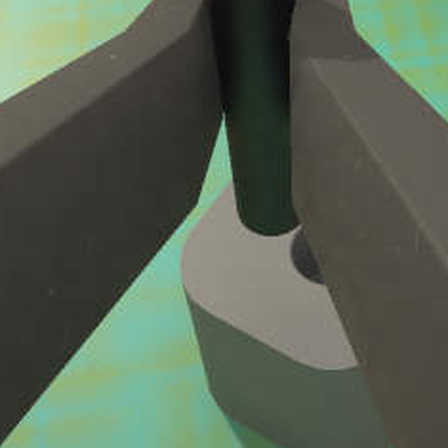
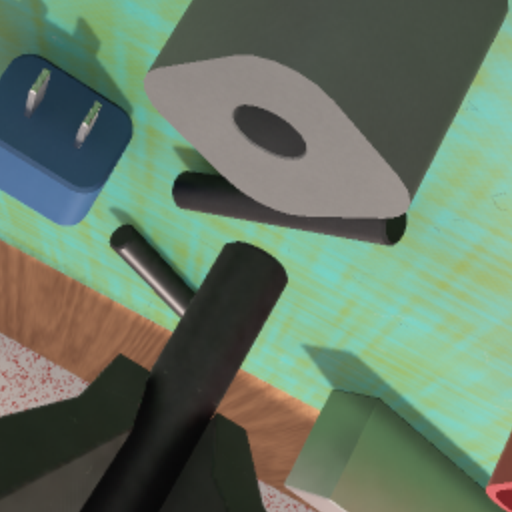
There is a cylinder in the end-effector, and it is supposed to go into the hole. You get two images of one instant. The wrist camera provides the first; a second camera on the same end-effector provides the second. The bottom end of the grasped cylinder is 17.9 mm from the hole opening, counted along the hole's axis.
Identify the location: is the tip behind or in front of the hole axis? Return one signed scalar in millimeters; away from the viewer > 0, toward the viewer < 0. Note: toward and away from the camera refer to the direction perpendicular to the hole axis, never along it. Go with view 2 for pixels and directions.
-4
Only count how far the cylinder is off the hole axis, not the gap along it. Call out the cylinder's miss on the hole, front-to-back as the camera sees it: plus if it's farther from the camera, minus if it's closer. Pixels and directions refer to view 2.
-4 mm
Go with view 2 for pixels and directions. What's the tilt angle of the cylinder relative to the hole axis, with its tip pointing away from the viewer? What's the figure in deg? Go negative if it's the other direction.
0
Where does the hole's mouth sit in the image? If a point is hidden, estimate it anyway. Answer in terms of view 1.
(330, 248)
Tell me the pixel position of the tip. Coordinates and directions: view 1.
(273, 207)
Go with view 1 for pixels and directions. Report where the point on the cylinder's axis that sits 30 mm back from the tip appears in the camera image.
(258, 54)
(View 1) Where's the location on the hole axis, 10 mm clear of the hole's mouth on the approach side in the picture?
(327, 209)
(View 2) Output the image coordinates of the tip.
(258, 259)
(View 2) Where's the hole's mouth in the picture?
(268, 133)
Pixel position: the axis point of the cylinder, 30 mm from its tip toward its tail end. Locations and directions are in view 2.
(139, 465)
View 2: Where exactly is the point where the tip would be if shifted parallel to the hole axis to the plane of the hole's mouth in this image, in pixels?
(320, 146)
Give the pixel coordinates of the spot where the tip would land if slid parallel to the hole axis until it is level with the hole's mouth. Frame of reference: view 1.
(283, 280)
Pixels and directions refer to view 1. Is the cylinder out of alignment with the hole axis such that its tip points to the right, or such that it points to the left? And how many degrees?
left, 1°
